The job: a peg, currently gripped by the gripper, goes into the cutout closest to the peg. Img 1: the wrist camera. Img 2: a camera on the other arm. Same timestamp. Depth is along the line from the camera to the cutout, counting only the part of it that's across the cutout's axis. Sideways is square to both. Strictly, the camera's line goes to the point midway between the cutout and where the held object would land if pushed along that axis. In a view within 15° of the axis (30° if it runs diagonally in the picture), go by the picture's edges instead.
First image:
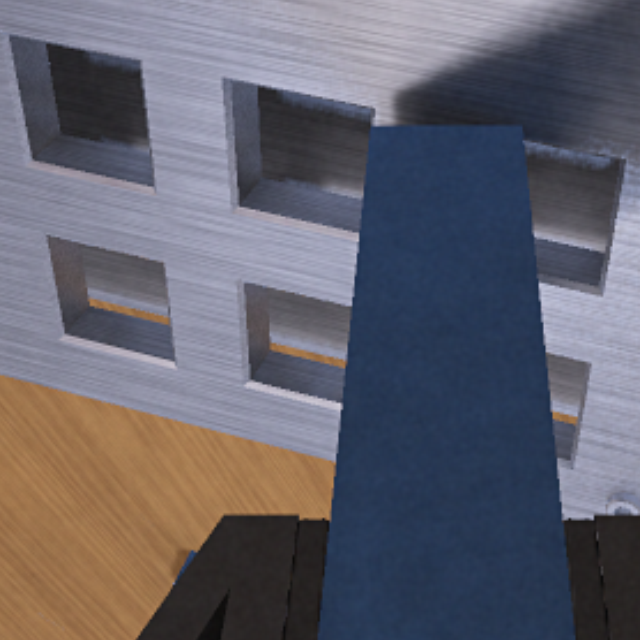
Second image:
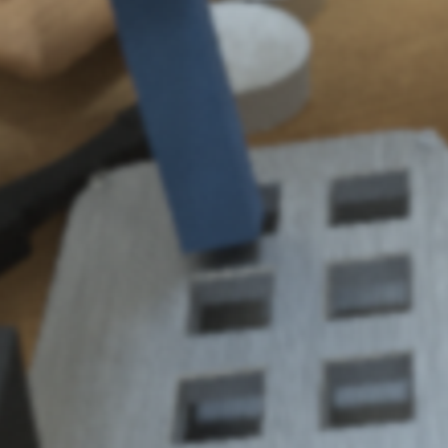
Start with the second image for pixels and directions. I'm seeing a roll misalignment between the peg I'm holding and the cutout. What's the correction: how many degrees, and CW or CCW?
4° CW
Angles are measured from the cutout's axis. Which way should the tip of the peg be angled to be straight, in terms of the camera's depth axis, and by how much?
Away from the camera, 17°
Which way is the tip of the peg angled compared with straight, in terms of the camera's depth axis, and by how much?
Toward the camera, 17°
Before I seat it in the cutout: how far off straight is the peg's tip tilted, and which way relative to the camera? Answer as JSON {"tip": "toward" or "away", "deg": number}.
{"tip": "toward", "deg": 17}
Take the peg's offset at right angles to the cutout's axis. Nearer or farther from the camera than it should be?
nearer
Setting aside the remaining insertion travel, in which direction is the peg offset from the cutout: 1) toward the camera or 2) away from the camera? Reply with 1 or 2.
1
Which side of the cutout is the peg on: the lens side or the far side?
the lens side
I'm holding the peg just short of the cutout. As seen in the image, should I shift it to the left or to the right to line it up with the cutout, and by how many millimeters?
To the right, 4.0 mm
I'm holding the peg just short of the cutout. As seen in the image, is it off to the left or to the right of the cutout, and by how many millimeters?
To the left, 4.0 mm
